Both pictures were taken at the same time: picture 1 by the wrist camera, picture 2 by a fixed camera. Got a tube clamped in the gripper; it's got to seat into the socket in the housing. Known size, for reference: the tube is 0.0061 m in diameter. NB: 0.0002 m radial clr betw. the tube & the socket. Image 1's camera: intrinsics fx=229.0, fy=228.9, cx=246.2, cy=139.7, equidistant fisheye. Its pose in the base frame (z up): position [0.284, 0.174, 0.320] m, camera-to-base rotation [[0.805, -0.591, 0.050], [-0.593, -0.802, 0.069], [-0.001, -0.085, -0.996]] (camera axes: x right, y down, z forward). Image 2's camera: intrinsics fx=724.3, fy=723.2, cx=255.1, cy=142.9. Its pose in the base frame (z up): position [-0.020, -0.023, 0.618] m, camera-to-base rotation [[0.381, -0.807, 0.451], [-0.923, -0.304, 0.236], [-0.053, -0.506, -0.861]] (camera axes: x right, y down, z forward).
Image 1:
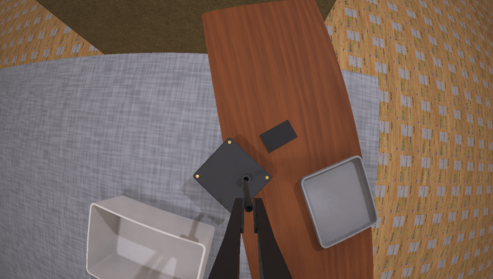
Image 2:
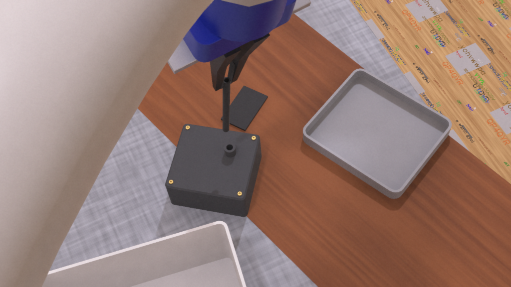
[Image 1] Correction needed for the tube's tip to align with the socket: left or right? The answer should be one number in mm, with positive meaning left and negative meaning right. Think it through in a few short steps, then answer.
Tip at (245, 182), socket at (246, 179)
Gap along the axis ≈ 34.0 mm
Pushed straight in, it lands at (245, 179)
Its miss has a component of 0.8 px left
Scale that way ≈ 0.83 px/mm
Offset = 0.8 / 0.83 = 1.0 mm
Answer: -1.0
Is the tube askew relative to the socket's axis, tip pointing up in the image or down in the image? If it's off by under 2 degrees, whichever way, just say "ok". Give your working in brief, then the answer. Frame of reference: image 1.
Tip at (245, 182)
50 mm back along its center line: (246, 195)
If it were straight, that would be at (244, 188)
The difference has a component of 7.0 px down in the image
At about 1.16 px/mm, that's 7.0 / 1.16 = 6.0 mm
Its tail end leans asin(6.0 / 50) = 7° that way, so its tip points up in the image
Answer: Up
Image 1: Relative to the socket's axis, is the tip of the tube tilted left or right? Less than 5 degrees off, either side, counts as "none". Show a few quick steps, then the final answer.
Tip at (245, 182)
50 mm back along its center line: (246, 195)
If it were straight, that would be at (244, 188)
The difference has a component of 2.4 px right
At about 1.18 px/mm, that's 2.4 / 1.18 = 2.0 mm
Its tail end leans asin(2.0 / 50) = 2° that way, so its tip points left
Answer: none
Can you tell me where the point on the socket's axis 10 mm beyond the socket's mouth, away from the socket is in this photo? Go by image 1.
(246, 180)
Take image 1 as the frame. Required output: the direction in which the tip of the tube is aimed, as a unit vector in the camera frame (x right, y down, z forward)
[-0.04, -0.04, 1.00]
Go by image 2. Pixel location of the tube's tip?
(225, 129)
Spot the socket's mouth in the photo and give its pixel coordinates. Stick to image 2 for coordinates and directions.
(229, 147)
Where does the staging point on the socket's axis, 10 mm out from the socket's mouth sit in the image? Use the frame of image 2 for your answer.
(228, 141)
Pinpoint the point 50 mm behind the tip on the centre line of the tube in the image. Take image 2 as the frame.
(226, 101)
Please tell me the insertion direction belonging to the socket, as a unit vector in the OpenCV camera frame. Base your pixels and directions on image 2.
[0.05, 0.51, 0.86]
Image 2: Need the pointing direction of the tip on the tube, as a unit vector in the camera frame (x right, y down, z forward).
[-0.04, 0.43, 0.90]
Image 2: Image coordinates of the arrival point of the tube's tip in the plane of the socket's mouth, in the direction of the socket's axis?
(229, 148)
